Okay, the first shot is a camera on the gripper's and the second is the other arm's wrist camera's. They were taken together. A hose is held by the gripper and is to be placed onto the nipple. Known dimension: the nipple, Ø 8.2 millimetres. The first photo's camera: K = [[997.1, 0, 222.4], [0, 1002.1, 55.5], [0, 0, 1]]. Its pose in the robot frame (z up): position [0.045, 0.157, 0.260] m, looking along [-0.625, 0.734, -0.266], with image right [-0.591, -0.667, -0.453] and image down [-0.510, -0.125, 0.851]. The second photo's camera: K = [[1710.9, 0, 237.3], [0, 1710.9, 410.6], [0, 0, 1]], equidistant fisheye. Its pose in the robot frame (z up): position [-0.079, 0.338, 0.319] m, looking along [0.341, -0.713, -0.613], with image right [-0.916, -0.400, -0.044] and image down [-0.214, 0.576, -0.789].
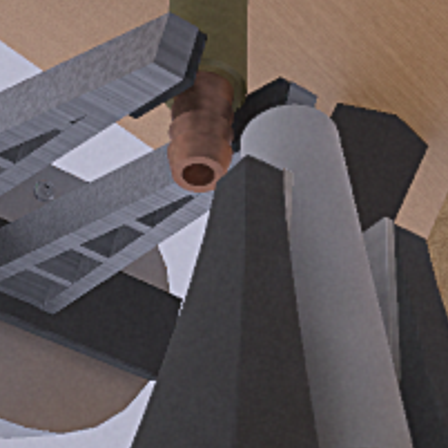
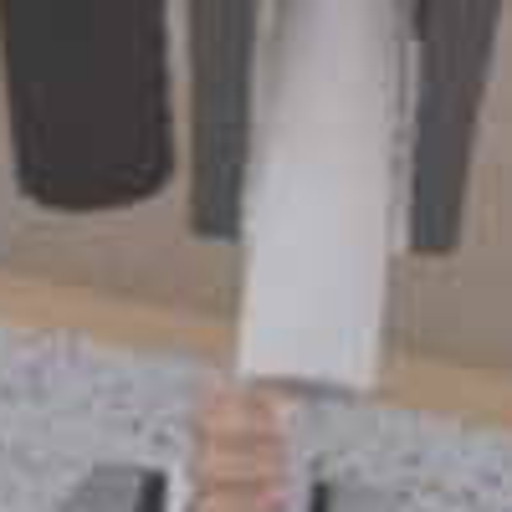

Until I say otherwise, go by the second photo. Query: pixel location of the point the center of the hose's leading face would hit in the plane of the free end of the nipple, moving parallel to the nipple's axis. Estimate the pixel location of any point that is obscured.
[303, 399]

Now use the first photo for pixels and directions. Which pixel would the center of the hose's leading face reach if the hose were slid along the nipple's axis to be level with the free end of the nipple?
[288, 136]

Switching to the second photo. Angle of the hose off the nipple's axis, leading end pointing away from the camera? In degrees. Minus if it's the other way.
-6.3

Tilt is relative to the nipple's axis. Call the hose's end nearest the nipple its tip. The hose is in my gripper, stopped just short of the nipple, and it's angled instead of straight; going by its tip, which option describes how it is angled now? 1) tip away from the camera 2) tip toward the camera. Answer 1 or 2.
2

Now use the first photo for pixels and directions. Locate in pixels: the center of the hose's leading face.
[289, 141]

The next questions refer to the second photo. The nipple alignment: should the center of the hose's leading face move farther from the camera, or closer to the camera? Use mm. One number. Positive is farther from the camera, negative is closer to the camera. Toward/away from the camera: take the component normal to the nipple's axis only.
-12

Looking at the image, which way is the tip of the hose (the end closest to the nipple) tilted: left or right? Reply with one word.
left

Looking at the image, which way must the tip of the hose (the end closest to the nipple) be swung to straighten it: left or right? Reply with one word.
right

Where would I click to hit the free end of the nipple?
[242, 389]

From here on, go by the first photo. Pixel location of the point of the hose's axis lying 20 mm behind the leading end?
[312, 275]

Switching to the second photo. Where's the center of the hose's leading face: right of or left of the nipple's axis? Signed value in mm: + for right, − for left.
+5

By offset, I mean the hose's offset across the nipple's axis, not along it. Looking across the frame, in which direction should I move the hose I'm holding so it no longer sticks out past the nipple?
To the left.

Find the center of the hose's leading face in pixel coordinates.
[304, 389]

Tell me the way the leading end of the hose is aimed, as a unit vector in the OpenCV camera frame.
[-0.11, 0.99, -0.13]

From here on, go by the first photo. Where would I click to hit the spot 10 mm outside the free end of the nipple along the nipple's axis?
[194, 240]

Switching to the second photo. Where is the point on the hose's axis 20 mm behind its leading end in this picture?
[328, 156]

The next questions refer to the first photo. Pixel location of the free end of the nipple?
[198, 174]

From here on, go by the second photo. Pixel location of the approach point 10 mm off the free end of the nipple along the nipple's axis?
[252, 258]
